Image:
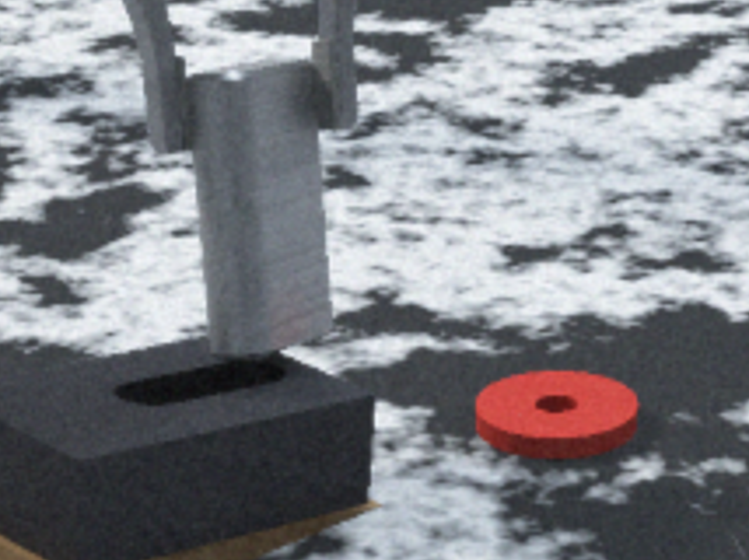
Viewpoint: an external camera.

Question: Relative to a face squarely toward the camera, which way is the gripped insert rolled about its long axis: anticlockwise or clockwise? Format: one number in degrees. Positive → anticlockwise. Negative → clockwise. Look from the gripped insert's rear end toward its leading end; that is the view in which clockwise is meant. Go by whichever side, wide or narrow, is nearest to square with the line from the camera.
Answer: -27
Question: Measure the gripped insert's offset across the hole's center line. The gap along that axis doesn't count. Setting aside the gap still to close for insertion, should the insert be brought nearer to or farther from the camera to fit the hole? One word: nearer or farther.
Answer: nearer
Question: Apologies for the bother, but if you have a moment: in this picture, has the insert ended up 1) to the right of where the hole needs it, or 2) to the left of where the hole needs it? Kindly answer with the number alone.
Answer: 1
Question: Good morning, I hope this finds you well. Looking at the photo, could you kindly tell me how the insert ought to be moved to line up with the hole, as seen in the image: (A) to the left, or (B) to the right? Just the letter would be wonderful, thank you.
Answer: A
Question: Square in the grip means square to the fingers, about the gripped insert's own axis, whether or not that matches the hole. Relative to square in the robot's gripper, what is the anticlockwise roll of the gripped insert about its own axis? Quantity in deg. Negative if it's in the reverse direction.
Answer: +30
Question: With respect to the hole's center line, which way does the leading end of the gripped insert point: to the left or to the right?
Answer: Right
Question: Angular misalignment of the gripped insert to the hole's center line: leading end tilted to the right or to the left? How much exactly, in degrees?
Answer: Right, 8 degrees
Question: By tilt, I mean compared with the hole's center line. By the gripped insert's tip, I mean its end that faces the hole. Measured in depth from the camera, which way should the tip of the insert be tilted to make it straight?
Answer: Away from the camera
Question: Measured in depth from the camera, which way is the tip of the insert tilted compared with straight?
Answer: Toward the camera
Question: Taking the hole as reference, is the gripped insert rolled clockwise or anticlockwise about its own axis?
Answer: Anticlockwise
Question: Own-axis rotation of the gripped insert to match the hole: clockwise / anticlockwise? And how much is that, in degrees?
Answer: Clockwise, 25 degrees
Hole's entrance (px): (201, 382)
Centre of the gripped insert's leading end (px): (273, 344)
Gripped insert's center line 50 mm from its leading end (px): (252, 96)
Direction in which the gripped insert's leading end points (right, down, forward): [0.07, 0.94, 0.33]
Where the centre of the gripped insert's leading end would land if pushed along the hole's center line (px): (272, 362)
